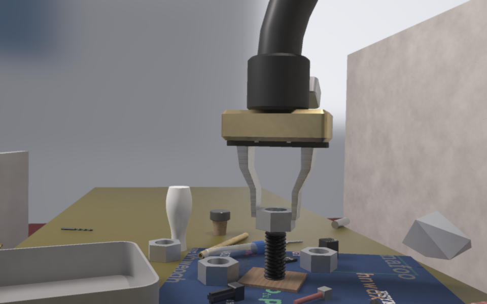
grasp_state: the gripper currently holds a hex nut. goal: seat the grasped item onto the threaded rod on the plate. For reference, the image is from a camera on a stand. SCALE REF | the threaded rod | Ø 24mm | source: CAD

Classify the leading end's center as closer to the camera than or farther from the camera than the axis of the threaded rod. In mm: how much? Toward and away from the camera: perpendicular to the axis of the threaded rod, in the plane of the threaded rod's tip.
Unclear from this view: probably between 19.0 mm closer and 3.0 mm farther. A closer look or another angle would help.

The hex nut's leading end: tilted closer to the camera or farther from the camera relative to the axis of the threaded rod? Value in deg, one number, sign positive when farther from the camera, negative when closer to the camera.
0
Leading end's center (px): [275, 228]
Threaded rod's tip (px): [275, 232]
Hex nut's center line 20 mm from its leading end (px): [275, 209]
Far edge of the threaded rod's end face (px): [275, 230]
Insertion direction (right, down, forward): [-0.02, 1.00, 0.03]
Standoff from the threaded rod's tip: 4.7 mm
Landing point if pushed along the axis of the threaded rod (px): [275, 232]
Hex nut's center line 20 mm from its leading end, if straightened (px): [275, 209]
